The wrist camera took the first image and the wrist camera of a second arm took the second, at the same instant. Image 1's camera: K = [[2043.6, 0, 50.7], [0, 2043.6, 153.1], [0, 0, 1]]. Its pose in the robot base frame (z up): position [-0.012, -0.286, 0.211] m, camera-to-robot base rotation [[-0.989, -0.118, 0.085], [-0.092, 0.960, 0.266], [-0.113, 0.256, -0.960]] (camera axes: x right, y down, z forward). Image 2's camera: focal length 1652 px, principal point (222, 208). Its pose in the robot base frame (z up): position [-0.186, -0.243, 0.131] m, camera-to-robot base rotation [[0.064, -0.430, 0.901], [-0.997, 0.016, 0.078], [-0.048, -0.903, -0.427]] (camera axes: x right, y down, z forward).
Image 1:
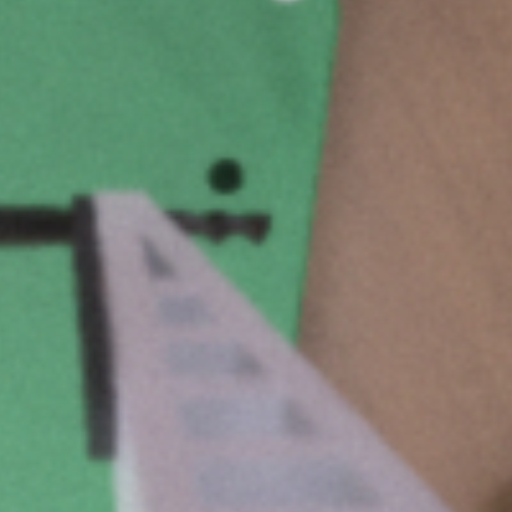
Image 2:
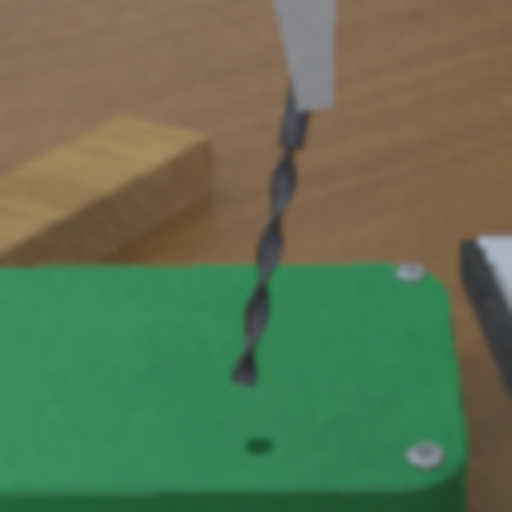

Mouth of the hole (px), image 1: (225, 177)
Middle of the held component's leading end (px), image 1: (262, 228)
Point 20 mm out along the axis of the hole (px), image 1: (218, 236)
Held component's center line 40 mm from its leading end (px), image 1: (29, 226)
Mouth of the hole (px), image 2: (259, 445)
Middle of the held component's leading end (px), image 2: (242, 384)
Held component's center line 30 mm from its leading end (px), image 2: (291, 140)
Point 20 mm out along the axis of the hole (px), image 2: (252, 306)
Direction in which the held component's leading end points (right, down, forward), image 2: [-0.20, 0.98, -0.03]
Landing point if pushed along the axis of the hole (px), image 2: (246, 464)
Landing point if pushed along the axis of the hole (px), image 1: (264, 195)
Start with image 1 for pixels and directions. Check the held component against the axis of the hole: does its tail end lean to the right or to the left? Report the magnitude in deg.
Left, 27.0°
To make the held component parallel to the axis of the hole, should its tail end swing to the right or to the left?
Right
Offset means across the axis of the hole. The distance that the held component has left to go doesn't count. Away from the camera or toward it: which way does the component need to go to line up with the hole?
toward
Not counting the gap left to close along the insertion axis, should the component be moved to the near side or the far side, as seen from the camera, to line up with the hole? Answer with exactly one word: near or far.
near
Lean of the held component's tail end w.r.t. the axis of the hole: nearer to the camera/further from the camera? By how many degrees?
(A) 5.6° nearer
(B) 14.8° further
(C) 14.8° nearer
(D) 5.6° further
C
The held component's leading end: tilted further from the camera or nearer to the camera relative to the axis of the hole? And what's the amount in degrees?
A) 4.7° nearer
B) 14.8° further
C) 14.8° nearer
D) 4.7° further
B
